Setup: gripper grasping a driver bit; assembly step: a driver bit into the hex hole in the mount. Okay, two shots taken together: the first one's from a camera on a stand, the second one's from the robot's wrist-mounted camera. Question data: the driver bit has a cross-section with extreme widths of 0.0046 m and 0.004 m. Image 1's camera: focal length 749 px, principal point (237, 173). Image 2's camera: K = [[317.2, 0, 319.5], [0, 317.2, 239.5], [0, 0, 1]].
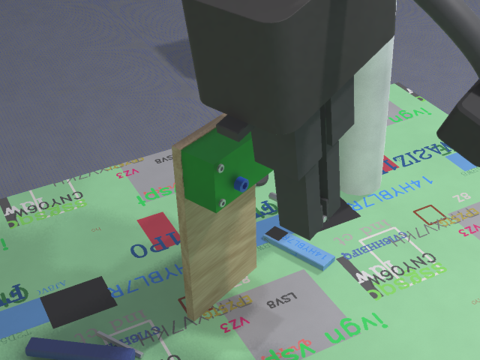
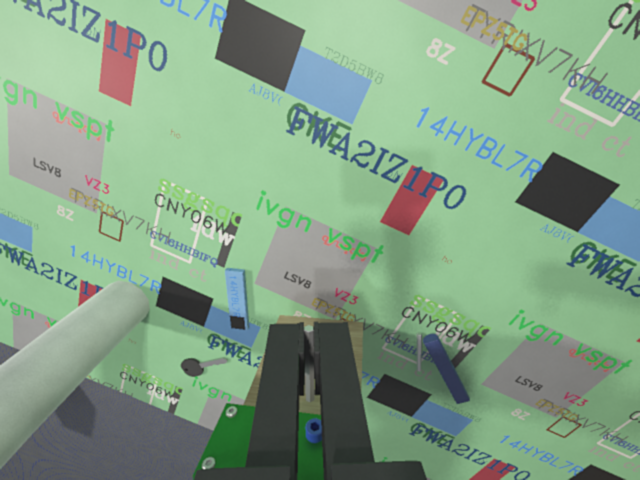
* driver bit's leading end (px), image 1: (270, 195)
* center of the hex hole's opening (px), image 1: (244, 186)
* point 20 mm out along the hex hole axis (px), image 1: (269, 196)
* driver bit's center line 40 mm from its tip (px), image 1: (321, 218)
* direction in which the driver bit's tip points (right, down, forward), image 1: [-0.78, -0.34, 0.53]
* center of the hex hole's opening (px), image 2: (314, 426)
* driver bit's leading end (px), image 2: (310, 398)
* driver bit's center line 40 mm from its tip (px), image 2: (308, 332)
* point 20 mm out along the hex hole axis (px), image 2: (314, 398)
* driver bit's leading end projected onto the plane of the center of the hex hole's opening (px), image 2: (310, 425)
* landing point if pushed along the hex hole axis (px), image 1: (246, 184)
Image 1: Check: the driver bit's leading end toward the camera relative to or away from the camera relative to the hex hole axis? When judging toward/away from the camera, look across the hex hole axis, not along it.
away
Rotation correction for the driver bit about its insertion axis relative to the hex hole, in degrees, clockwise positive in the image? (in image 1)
+10
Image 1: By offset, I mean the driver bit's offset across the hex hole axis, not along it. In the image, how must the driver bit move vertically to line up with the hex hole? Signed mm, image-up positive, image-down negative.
-1.4 mm
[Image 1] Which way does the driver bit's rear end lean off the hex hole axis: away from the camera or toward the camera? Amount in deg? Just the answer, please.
0°
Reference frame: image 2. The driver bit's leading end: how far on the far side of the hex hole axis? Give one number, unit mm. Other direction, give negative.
0.5
